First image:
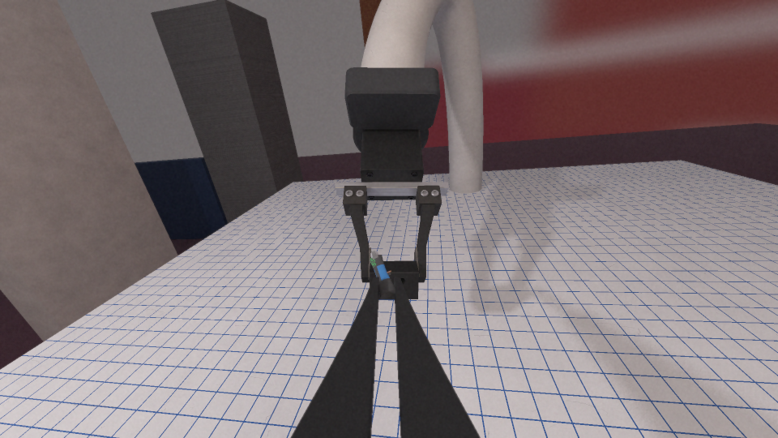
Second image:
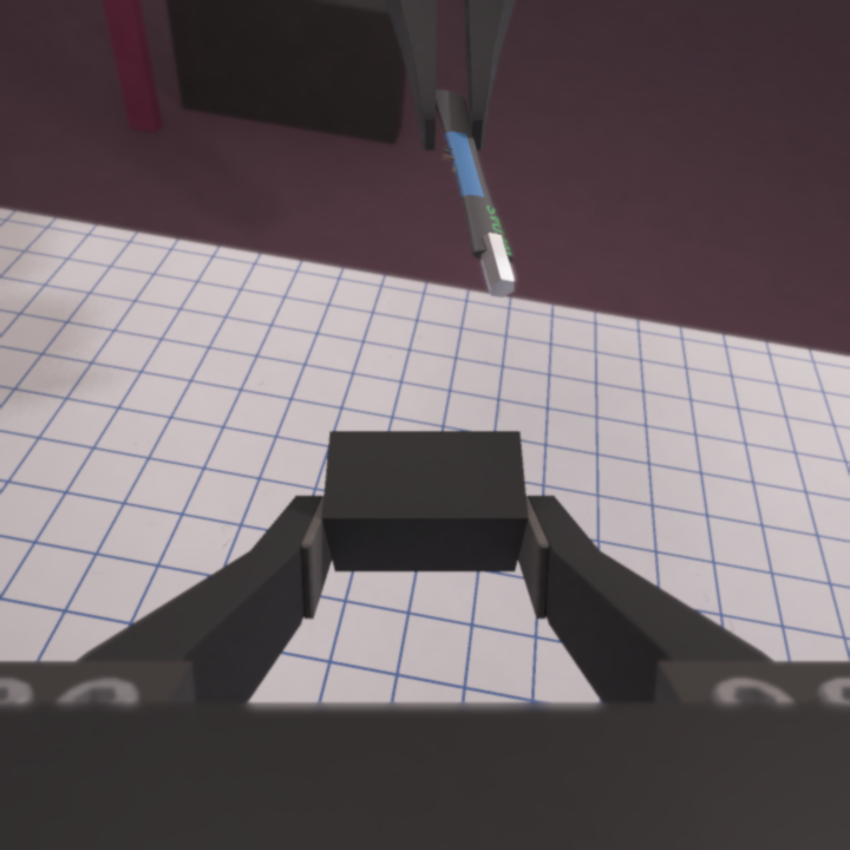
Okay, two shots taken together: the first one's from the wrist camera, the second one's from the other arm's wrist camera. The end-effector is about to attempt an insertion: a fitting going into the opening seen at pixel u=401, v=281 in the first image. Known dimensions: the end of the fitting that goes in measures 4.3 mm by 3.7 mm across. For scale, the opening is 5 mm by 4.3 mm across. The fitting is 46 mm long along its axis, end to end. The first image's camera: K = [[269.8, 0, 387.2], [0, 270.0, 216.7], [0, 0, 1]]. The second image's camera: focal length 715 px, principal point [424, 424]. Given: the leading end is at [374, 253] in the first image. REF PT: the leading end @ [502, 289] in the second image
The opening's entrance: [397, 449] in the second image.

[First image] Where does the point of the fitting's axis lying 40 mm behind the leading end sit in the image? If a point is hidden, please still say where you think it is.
[386, 287]

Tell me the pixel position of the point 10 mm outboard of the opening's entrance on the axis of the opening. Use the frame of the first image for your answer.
[402, 290]

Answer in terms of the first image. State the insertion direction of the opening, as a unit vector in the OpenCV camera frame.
[-0.01, -0.29, 0.96]

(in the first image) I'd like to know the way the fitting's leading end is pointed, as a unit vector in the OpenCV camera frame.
[-0.17, -0.20, 0.96]

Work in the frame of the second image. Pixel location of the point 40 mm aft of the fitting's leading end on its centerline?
[454, 118]

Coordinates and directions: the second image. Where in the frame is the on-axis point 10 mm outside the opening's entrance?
[398, 401]

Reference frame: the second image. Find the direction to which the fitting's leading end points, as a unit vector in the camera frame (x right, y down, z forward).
[0.16, 0.85, -0.50]

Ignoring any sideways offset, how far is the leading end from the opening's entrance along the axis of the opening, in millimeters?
12.7 mm

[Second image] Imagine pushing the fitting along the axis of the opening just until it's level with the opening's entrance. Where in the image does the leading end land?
[508, 353]

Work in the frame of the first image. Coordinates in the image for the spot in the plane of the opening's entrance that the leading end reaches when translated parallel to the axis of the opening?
[375, 244]

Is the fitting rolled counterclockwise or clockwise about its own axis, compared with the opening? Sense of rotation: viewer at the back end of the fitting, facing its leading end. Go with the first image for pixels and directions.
Counterclockwise

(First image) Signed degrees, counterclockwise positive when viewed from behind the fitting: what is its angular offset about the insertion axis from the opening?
+22

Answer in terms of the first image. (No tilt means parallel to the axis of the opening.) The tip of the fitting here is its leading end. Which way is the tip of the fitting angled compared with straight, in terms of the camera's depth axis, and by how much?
Away from the camera, 5°

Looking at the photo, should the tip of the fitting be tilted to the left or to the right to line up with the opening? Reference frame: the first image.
To the right.

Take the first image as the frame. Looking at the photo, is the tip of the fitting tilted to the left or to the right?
To the left.

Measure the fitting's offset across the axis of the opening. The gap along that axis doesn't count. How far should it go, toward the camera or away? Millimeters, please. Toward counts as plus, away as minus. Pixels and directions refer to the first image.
-24.7 mm

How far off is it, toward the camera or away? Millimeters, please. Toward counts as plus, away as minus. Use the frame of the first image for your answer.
+24.7 mm
